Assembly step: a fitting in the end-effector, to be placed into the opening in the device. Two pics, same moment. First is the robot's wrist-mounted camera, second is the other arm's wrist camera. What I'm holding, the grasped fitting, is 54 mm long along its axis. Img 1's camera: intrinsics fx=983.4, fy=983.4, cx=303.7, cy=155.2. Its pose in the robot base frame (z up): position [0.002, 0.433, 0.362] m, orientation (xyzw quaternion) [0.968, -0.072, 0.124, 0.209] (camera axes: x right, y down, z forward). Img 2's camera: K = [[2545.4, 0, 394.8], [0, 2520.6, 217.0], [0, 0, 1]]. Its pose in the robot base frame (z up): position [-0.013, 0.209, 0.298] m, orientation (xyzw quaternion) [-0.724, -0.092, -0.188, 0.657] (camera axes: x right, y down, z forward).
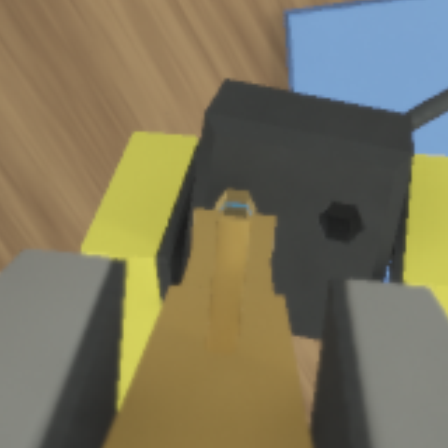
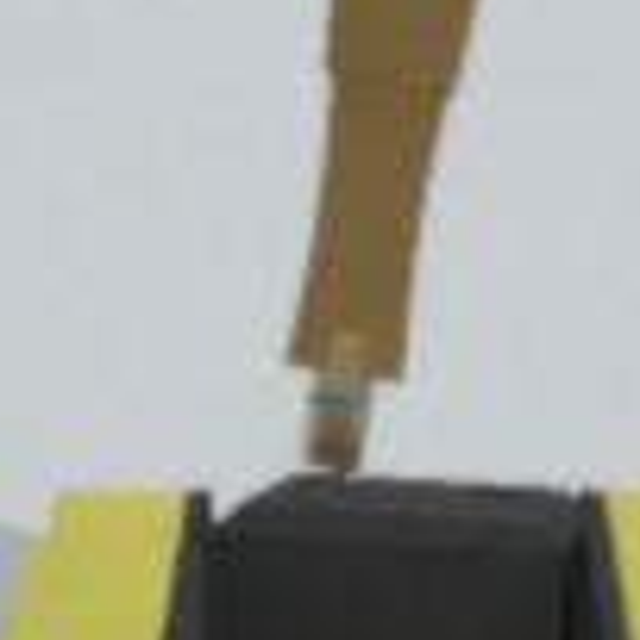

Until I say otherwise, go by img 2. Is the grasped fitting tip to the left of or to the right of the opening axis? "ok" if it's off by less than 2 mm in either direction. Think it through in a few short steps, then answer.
Tip at (329, 467), opening at (491, 494)
Gap along the axis ≈ 1.2 mm
Pushed straight in, it lands at (328, 483)
Its miss has a component of 163.1 px to the left
Scale that way ≈ 14.32 px/mm
Offset = 163.1 / 14.32 = 11.4 mm
=> left

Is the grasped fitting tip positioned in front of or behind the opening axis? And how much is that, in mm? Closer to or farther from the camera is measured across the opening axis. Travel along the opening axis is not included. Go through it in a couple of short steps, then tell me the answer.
Img 2: tip at (329, 467), opening at (491, 494)
Img 1: tip at (236, 205), opening at (340, 223)
Let g be the gap along the axis, d the offset away from img 2's camera, and s the offset to the right in img 2
s ≈ -11.4 mm
In img 2 it looks 1.3 mm out along the axis: 0.99 g + 0.11 d = 1.3
In img 1 it looks -0.5 mm out along the axis: 0.39 g - 0.92 d - 0.04 s = -0.5
Solving: g = 1.1 mm, d = 1.5 mm
=> 1.5 mm behind

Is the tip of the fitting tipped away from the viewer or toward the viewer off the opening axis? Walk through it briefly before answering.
If it were straight, the fitting would be seen about 84° from end-on
It's seen about 86° from end-on
Its rear end leans 86 - 84 = 2° away from the viewer, so its tip points toward the viewer
=> toward

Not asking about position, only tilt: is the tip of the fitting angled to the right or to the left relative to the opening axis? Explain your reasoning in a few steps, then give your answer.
Tip at (329, 467)
30 mm back along its center line: (396, 50)
If it were straight, that would be at (349, 44)
The difference has a component of 46.9 px to the right
At about 14.23 px/mm, that's 46.9 / 14.23 = 3.3 mm
Its rear end leans asin(3.3 / 30) = 6° that way, so its tip points to the left
=> left
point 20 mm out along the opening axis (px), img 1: (330, 310)
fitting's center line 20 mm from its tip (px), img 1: (227, 285)
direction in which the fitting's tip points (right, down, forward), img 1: [-0.03, -0.30, 0.95]
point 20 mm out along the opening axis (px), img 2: (505, 209)
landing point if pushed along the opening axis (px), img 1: (237, 201)

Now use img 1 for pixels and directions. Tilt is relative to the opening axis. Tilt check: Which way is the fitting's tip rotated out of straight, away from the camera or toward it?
The tip is rotated 3° away from the camera.
